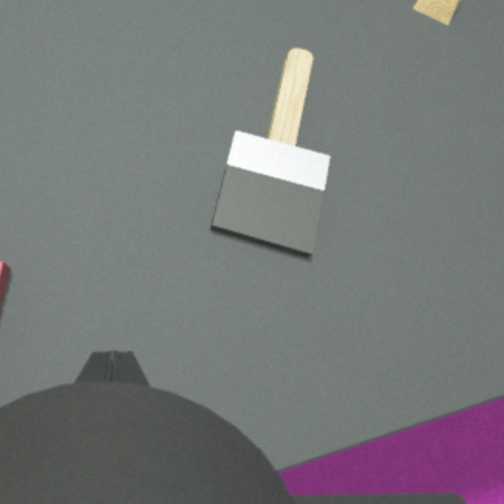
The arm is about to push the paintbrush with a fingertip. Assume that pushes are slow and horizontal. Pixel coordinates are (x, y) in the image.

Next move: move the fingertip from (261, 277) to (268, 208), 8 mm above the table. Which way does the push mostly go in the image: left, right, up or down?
up

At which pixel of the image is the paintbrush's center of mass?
(276, 162)

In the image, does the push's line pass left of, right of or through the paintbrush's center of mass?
Through it

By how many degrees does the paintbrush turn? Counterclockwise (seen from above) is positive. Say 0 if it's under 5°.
0
